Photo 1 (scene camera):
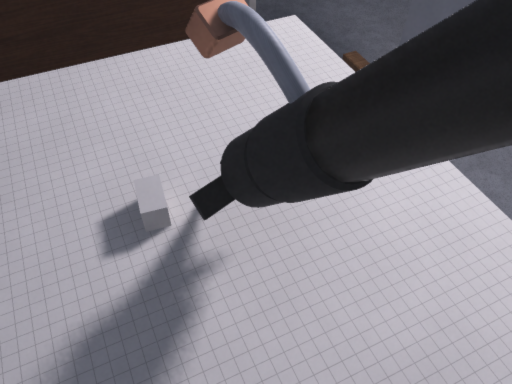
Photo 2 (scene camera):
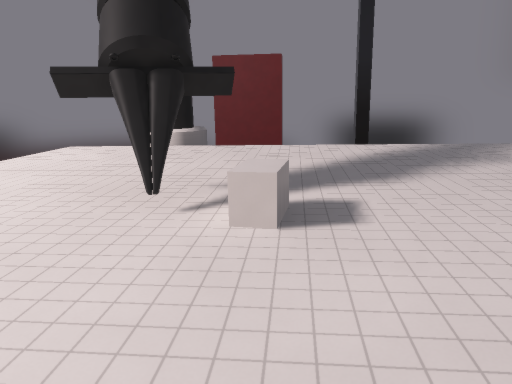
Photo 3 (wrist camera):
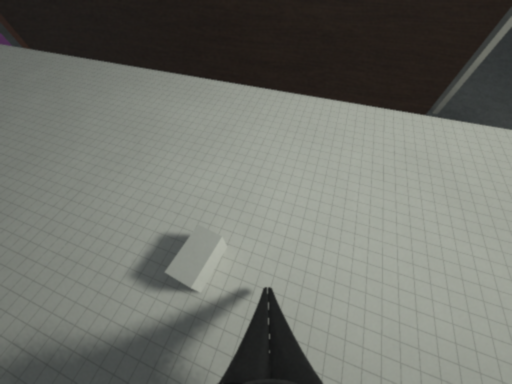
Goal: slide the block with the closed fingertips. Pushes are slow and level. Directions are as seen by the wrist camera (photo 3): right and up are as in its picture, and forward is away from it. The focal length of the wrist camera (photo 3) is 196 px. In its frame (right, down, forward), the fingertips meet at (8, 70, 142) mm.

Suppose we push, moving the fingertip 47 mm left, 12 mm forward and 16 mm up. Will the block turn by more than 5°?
No.

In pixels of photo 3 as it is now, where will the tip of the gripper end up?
(207, 261)
